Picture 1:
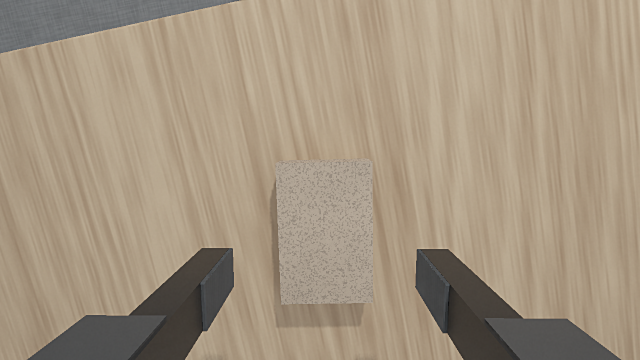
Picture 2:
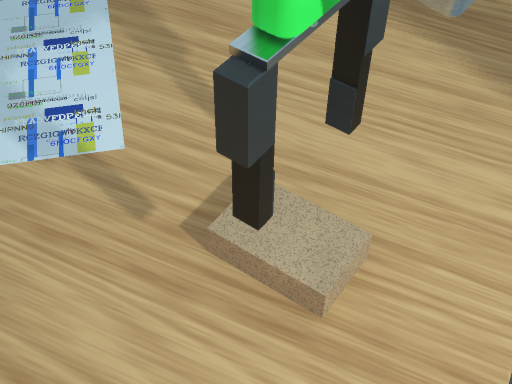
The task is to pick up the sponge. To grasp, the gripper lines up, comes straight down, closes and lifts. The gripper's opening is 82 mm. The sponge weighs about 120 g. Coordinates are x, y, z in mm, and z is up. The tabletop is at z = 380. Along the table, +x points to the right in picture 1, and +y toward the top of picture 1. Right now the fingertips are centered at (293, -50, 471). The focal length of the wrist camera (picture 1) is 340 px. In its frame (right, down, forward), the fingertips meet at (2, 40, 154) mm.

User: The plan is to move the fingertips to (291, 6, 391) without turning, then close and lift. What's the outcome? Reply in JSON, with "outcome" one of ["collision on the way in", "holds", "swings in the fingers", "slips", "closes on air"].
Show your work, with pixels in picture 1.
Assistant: Open fingertips: (260, 140) and (384, 140)
Their height above the table: 11 mm
Way in: clear.
Between the pads: nothing. They close 4 mm to the side of it.
Answer: {"outcome": "closes on air"}

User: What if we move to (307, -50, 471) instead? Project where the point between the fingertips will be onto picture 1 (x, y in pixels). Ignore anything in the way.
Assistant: (356, 267)
